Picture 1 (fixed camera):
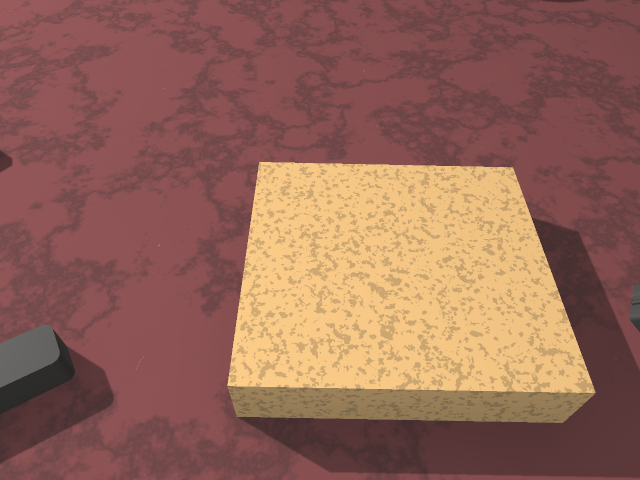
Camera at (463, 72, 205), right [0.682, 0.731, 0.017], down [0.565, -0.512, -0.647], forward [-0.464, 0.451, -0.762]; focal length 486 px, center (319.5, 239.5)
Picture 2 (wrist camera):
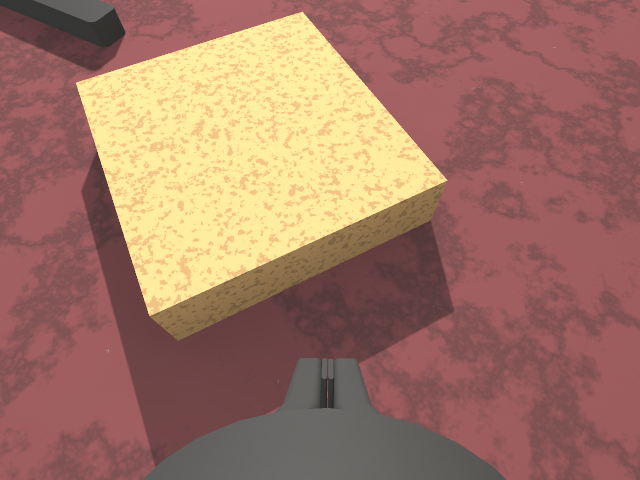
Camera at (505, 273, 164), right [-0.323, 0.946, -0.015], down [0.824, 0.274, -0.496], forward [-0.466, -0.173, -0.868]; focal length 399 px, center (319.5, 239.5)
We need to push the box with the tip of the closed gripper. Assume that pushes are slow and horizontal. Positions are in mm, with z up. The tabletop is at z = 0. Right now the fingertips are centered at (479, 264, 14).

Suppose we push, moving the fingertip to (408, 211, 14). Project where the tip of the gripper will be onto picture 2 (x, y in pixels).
(266, 192)

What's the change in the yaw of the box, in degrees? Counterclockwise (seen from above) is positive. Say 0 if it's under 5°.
0
